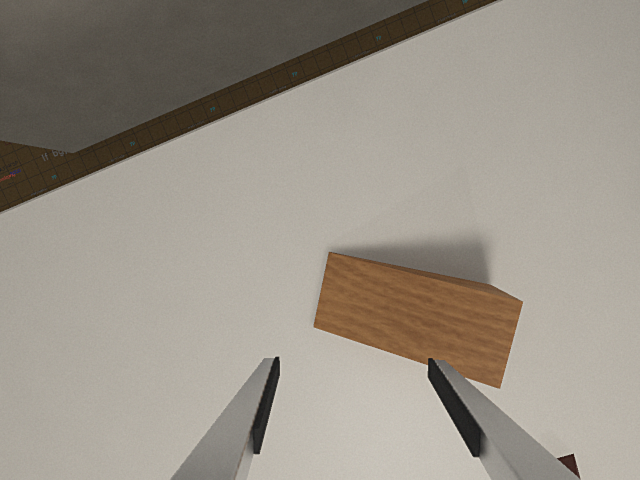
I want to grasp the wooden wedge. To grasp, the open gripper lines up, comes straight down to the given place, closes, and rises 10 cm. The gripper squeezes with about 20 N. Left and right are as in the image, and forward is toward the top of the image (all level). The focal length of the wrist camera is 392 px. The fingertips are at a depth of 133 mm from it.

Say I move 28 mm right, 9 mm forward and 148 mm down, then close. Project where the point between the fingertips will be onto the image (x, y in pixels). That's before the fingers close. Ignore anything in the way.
(378, 265)

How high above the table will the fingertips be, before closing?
6 mm

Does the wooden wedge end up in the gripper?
No
